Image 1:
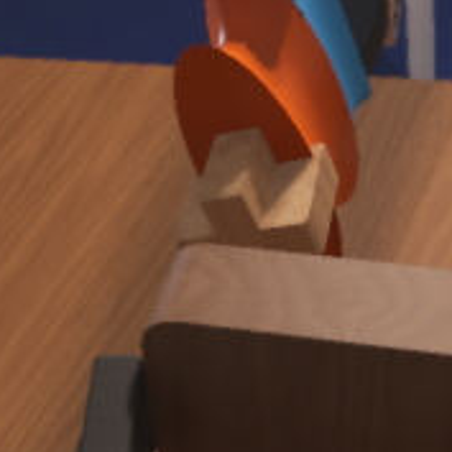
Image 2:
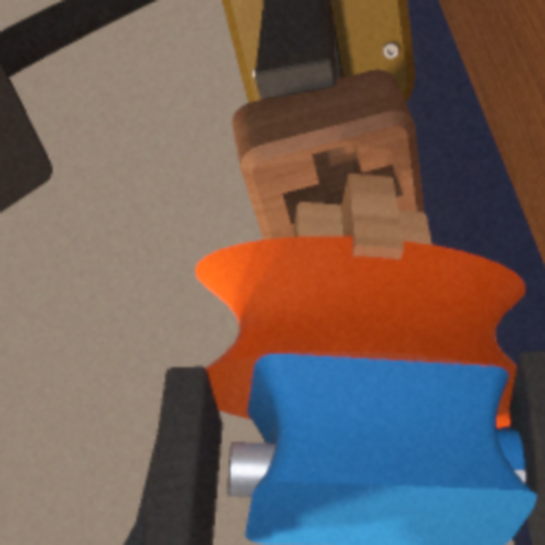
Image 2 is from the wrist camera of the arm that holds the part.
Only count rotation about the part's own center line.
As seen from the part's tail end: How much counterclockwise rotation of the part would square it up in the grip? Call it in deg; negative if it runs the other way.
12

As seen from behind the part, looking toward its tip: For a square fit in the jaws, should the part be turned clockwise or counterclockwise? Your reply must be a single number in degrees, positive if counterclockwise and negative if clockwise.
12

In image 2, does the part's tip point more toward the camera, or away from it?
away
